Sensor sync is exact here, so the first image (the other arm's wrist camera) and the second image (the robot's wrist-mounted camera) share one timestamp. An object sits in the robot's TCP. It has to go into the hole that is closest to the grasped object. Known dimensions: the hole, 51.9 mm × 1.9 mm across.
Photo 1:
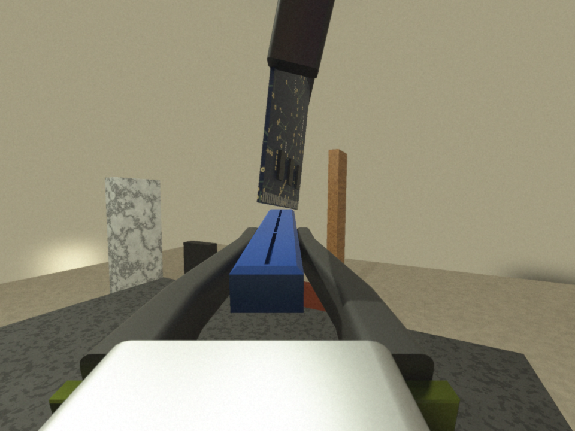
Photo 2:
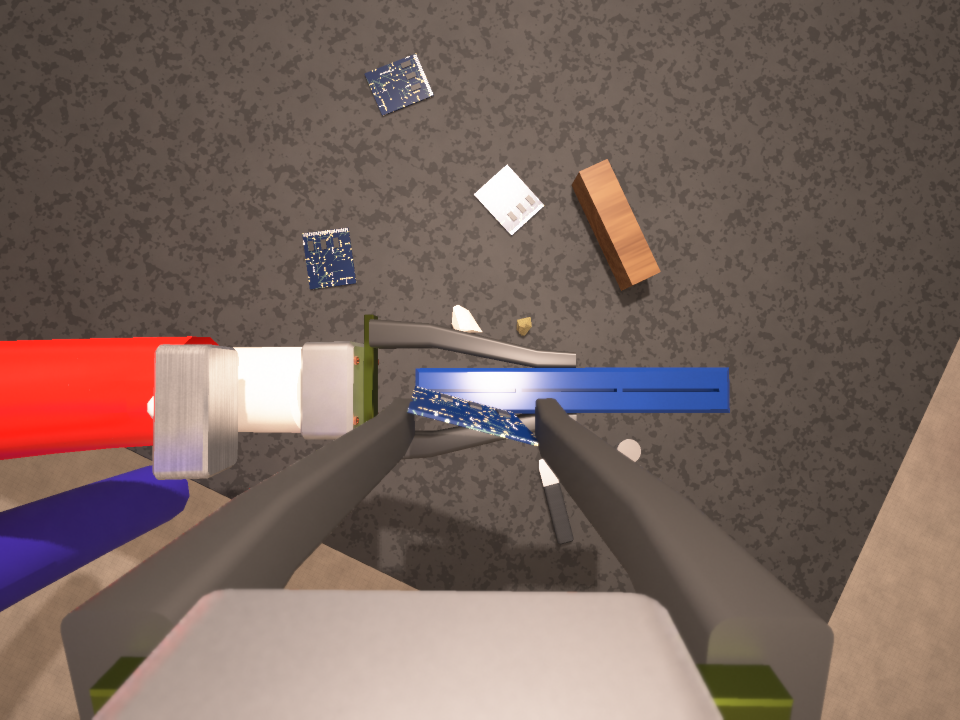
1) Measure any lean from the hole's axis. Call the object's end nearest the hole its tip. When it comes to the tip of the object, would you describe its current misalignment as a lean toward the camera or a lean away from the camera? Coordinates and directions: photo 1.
Toward

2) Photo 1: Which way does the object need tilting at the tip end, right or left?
Right

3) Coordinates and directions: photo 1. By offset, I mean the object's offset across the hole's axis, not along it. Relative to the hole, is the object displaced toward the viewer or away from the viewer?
Toward the viewer

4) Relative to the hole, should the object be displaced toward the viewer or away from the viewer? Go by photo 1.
Away from the viewer

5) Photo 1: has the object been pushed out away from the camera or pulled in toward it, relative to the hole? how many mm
pulled in toward the camera, 1.6 mm

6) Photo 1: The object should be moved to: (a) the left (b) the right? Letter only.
a

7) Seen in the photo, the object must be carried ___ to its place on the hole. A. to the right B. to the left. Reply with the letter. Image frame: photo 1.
B

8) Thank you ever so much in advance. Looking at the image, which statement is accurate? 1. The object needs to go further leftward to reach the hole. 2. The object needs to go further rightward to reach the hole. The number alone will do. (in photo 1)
1
